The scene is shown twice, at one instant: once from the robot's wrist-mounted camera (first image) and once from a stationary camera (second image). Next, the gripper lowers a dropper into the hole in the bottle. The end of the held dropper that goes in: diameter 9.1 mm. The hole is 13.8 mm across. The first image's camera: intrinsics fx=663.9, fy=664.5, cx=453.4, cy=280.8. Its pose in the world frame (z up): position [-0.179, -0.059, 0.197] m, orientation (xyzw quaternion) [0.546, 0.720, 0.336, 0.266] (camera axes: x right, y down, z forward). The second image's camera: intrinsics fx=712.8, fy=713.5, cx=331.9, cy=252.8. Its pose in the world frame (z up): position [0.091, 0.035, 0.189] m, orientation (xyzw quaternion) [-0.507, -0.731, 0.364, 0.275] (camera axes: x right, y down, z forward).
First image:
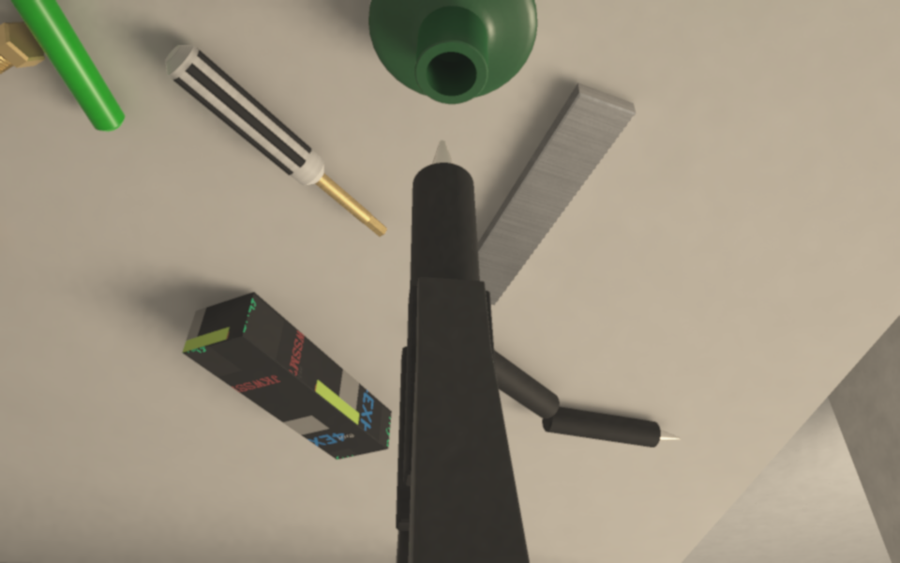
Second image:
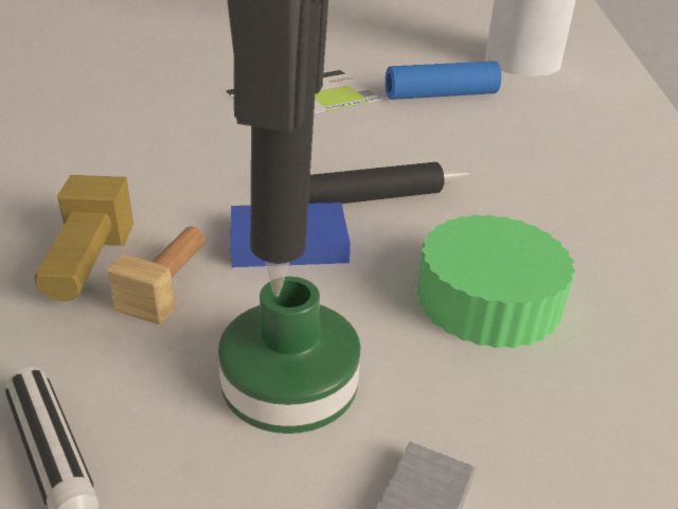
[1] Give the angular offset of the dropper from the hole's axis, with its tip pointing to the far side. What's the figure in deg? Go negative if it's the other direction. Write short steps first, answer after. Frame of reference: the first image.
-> If it were straight, the dropper would be seen about 39° from end-on
It's seen about 38° from end-on
Its back end leans 39 - 38 = 1° to the near side, so its tip points to the far side
Answer: 1
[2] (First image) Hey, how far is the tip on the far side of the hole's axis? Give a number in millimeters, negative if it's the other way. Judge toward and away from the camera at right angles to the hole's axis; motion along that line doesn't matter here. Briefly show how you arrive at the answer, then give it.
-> The first image: tip at x=442, y=142, hole at x=451, y=74
The second image: tip at x=276, y=294, hole at x=289, y=294
Let g be the gap along the axis, d the offset away from the first image's camera, and s the offset to the right in the first image
s ≈ -1.8 mm
In the first image it looks 18.1 mm out along the axis: 0.55 g + 0.83 d + 0.01 s = 18.1
In the second image it looks -0.1 mm out along the axis: 0.78 g - 0.62 d - 0.1 s = -0.1
Solving: g = 11.1 mm, d = 14.5 mm
Answer: 14.5
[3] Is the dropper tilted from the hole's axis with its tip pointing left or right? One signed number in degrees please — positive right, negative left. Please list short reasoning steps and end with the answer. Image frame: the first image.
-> Tip at x=442, y=142
30 mm back along its center line: x=443, y=219
If it were straight, that would be at x=439, y=220
The difference has a component of 4.7 px right
At about 4.03 px/mm, that's 4.7 / 4.03 = 1.2 mm
Its back end leans asin(1.2 / 30) = 2° that way, so its tip points left
Answer: -2
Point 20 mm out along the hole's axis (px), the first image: x=449, y=120
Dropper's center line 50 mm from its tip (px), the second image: x=281, y=146
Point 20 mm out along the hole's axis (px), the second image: x=289, y=244
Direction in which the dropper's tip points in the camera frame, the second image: [-0.07, 0.81, 0.58]
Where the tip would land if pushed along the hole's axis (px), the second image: x=276, y=322
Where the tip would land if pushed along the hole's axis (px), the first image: x=443, y=117
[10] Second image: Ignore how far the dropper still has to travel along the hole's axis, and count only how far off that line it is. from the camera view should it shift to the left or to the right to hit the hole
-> to the right
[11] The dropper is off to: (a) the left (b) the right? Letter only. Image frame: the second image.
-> a
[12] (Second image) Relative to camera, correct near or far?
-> Far
